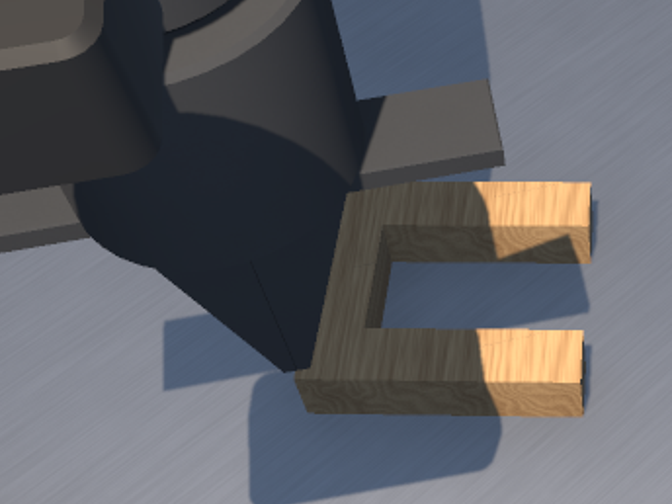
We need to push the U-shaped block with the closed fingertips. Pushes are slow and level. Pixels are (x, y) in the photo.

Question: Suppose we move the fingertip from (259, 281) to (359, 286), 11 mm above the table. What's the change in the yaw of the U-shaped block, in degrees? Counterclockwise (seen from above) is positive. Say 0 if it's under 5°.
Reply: 0
